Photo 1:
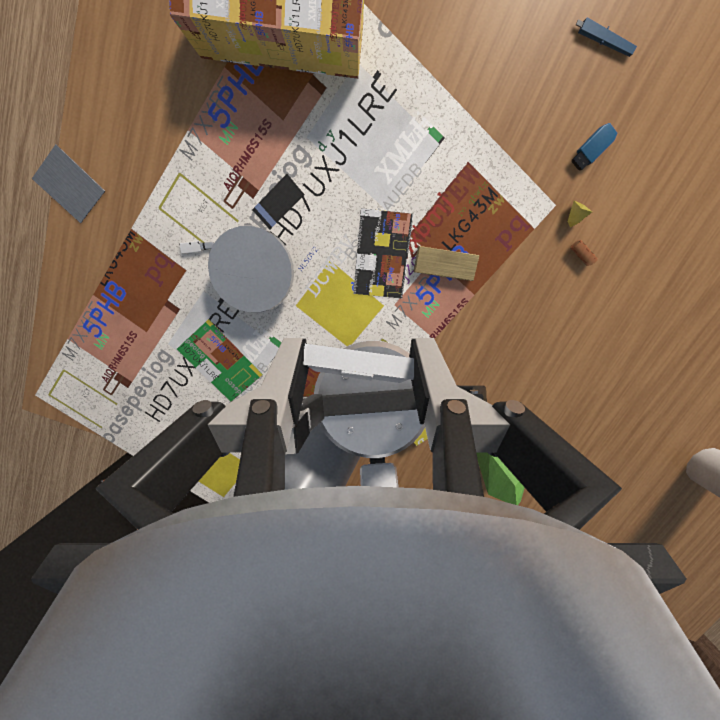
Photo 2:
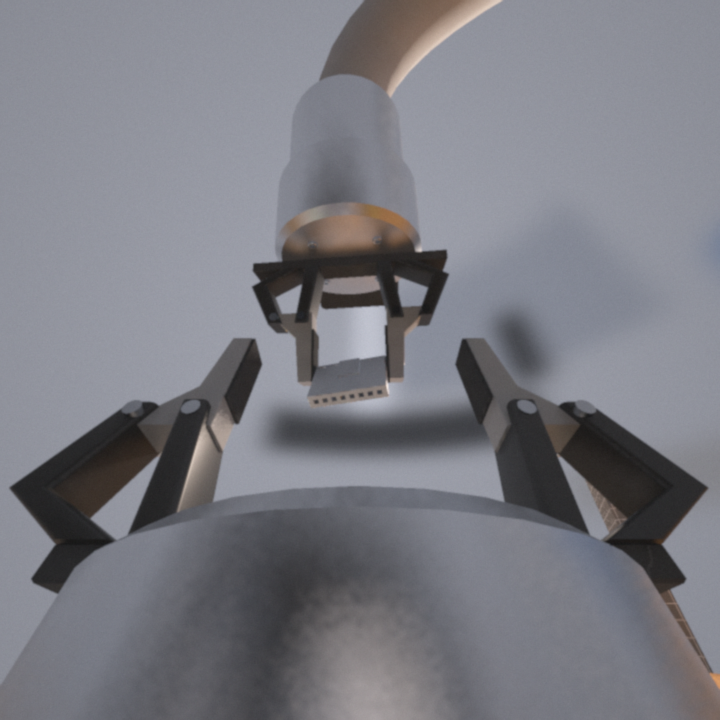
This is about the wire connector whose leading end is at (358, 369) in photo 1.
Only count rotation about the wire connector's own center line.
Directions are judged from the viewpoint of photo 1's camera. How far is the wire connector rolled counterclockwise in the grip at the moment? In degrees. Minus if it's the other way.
-7.8
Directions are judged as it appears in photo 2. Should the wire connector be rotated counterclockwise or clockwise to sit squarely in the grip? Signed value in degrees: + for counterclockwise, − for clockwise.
-7.8
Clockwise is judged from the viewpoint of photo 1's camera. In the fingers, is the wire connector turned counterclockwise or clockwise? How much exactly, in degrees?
clockwise, 7.8 degrees
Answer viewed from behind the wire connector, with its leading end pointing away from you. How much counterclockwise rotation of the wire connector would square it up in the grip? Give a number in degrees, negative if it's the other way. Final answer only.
7.8
